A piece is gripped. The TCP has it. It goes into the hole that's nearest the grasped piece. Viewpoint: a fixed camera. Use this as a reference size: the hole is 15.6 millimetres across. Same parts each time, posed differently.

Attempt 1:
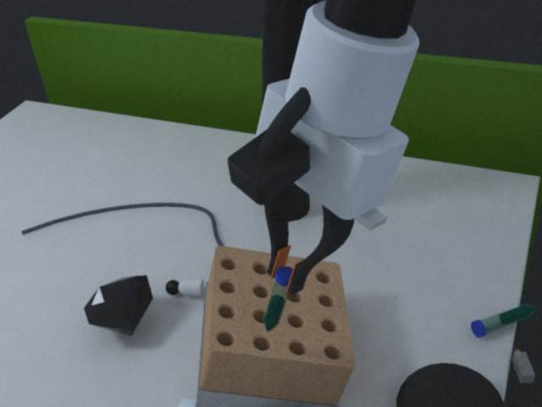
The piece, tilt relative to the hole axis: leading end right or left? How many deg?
Left, 0.9°
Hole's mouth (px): (262, 342)
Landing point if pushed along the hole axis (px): (264, 342)
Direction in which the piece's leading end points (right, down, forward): [-0.21, 0.75, 0.62]

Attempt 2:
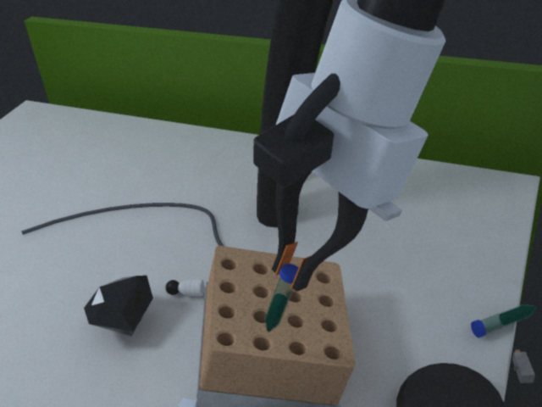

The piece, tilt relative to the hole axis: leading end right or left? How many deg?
Left, 3.1°
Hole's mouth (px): (262, 342)
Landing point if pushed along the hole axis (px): (264, 344)
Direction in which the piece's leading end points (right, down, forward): [-0.27, 0.78, 0.56]
